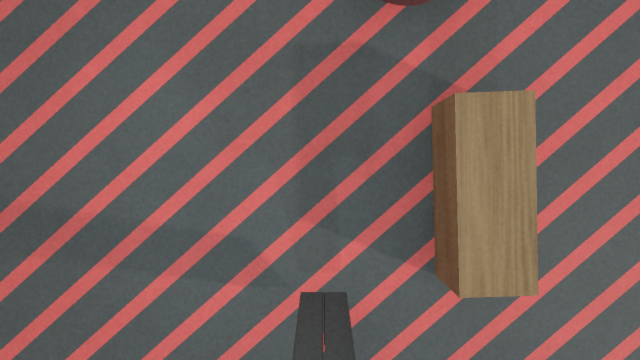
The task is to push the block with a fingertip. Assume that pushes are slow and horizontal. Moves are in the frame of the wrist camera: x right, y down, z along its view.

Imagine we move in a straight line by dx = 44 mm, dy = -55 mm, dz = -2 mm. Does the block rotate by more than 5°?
Yes

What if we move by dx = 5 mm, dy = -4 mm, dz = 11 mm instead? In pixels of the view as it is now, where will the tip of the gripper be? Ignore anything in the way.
(337, 282)

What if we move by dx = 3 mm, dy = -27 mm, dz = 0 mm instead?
(333, 220)
